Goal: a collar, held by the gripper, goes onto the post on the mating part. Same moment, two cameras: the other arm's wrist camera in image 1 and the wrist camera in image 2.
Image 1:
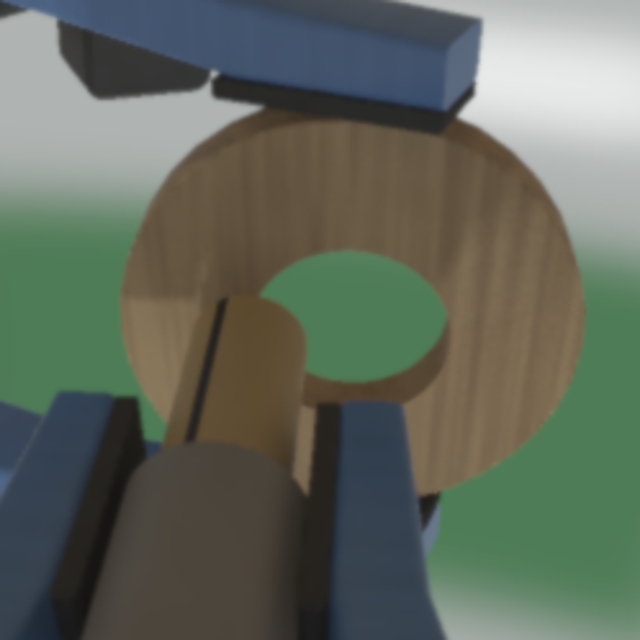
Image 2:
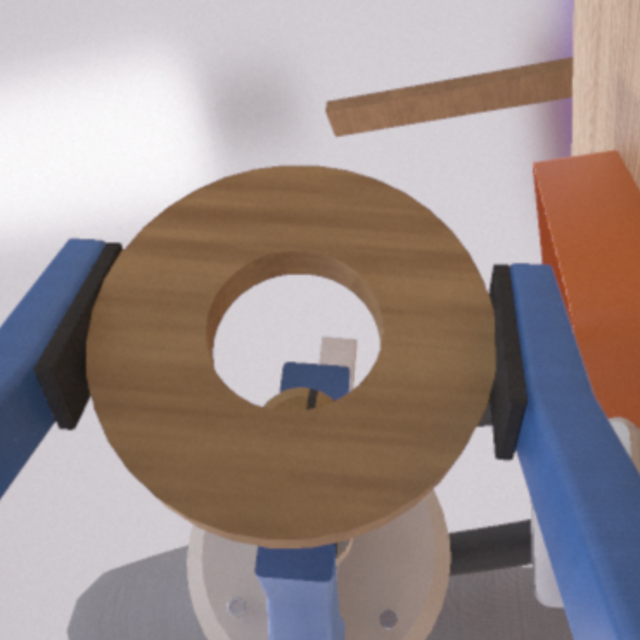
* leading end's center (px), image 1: [349, 338]
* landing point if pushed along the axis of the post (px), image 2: [298, 352]
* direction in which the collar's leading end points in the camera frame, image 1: [-0.06, 0.62, -0.79]

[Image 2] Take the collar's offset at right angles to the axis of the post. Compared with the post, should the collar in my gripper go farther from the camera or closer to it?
It should go closer to the camera.
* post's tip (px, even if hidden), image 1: [251, 334]
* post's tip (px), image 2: [299, 428]
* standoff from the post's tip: 2 mm
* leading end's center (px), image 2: [297, 346]

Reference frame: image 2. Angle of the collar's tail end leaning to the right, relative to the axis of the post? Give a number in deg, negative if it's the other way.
+0.3
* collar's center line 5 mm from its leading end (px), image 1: [350, 315]
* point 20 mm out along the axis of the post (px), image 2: [290, 378]
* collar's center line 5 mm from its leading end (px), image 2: [295, 332]
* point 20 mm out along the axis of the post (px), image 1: [267, 248]
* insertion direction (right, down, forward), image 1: [-0.06, 0.61, -0.79]
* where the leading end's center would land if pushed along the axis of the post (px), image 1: [348, 347]
